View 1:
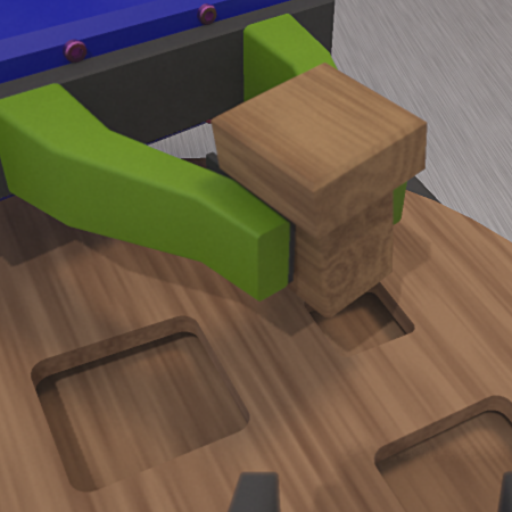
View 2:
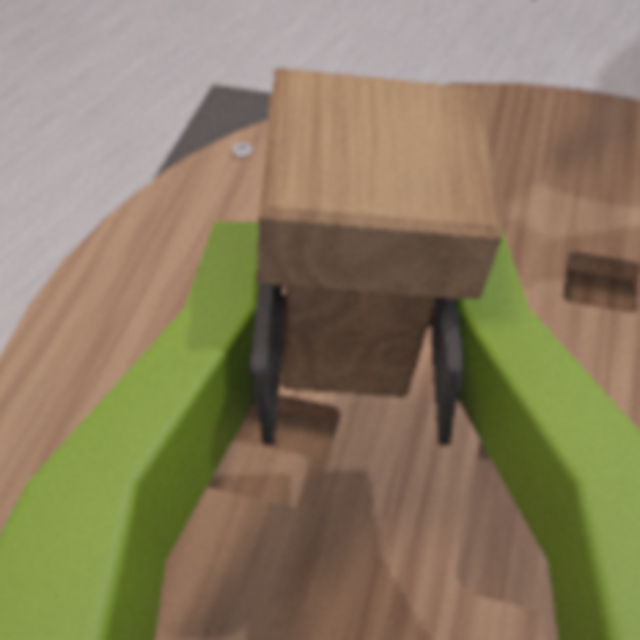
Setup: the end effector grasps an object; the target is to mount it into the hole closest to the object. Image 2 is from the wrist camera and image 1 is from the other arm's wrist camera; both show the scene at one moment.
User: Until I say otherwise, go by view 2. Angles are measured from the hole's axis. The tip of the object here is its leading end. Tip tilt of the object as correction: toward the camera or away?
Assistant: As correction, the tip should be tilted 3° toward the camera.
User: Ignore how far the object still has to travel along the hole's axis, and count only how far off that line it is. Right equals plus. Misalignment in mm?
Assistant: 14 mm
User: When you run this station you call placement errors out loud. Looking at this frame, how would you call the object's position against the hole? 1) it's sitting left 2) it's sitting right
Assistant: 2
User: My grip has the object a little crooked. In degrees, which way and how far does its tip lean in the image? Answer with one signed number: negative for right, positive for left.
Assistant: 7°
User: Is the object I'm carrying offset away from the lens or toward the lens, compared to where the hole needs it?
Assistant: It's offset away from the lens.
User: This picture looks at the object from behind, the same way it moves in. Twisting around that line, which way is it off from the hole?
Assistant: Counterclockwise.
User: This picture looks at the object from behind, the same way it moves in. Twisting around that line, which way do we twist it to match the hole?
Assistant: Clockwise.
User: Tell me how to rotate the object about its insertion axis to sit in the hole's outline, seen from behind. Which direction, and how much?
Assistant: Clockwise, 14 degrees
